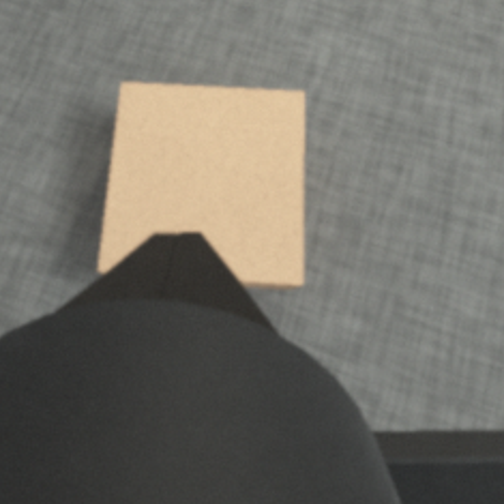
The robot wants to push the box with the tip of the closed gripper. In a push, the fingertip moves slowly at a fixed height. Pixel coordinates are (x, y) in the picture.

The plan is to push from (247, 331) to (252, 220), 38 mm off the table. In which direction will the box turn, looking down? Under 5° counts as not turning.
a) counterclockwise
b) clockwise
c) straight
a
